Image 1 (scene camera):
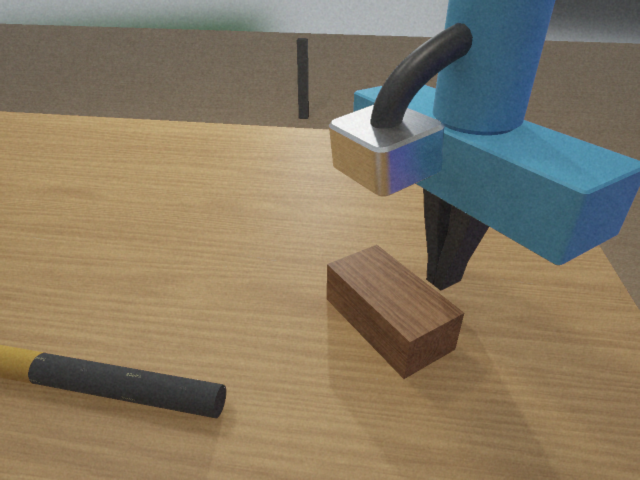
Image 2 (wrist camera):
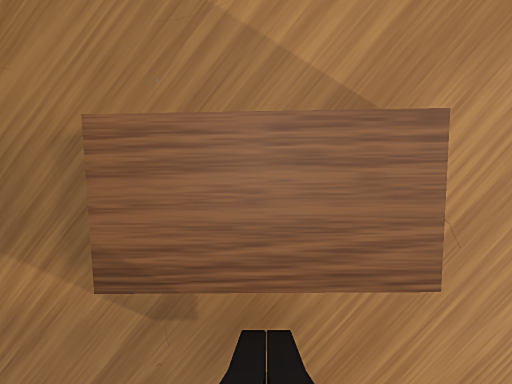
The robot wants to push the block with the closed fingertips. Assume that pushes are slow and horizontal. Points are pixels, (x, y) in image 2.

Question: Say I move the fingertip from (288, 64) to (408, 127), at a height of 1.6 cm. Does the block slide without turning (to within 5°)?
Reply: No.
